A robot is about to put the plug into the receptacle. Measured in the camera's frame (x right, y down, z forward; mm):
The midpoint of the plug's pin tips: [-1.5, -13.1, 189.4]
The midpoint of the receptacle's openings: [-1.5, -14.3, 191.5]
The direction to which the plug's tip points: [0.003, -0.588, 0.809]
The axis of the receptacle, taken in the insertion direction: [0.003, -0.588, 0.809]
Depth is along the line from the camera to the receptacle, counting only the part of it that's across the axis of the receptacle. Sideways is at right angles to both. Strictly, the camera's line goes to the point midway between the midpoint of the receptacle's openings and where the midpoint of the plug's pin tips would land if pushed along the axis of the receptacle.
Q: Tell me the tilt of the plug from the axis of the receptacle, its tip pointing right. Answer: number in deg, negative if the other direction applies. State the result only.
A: 0
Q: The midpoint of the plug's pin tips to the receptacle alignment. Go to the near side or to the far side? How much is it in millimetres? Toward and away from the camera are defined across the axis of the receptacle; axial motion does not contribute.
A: far side, 0.3 mm
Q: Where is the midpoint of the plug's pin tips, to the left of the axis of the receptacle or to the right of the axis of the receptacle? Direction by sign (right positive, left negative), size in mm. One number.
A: 0.1
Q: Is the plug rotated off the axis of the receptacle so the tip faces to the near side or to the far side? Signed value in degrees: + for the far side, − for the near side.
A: 0
